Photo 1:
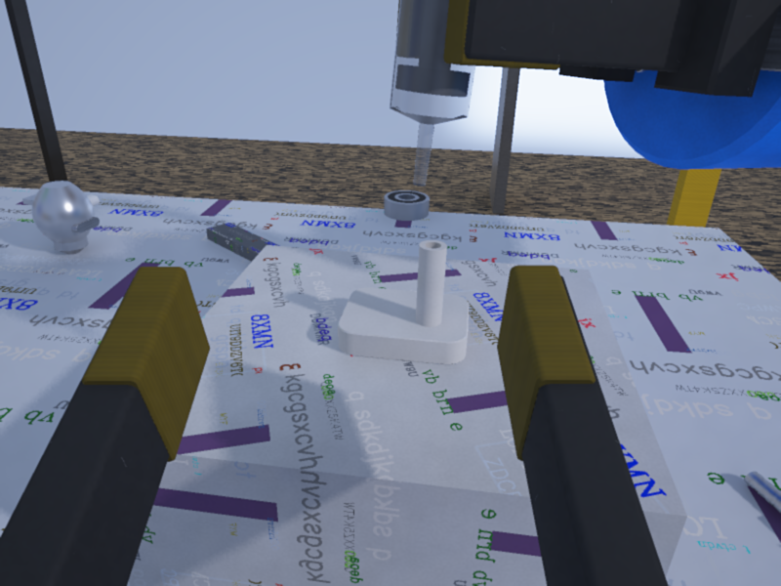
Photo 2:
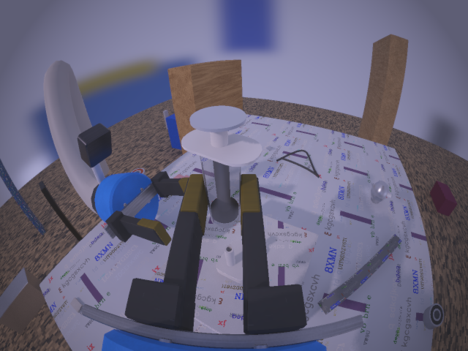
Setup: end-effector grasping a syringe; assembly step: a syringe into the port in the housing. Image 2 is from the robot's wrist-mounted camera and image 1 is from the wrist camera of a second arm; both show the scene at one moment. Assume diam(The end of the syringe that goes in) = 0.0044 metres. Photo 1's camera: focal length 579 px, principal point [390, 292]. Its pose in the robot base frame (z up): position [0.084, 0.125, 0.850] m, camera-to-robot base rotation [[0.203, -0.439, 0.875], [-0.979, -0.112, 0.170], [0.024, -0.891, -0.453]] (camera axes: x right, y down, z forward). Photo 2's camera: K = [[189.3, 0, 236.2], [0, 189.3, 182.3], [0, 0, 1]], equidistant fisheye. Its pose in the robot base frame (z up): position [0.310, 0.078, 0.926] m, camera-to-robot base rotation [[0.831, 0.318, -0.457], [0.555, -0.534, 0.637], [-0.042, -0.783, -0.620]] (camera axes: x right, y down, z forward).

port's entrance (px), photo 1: [433, 245]
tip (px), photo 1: [419, 184]
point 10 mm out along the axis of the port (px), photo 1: [434, 214]
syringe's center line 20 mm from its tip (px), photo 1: [428, 113]
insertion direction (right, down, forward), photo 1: [-0.02, 0.89, 0.45]
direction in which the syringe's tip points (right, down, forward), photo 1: [-0.11, 0.92, 0.38]
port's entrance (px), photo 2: [228, 249]
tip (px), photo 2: [226, 230]
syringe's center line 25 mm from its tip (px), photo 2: [225, 212]
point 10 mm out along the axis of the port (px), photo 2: [228, 242]
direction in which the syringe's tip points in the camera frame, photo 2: [0.01, 0.71, 0.70]
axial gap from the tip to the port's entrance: 19.8 mm
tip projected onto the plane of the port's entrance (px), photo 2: [228, 243]
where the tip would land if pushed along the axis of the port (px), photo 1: [416, 248]
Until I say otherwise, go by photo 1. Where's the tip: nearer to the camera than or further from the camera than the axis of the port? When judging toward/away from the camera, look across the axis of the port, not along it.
nearer
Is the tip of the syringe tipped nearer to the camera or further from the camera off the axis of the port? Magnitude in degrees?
5 deg nearer
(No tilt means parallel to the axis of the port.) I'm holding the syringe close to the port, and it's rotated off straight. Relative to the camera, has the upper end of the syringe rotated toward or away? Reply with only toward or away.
away
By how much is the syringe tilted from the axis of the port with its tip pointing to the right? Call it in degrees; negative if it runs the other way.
-5
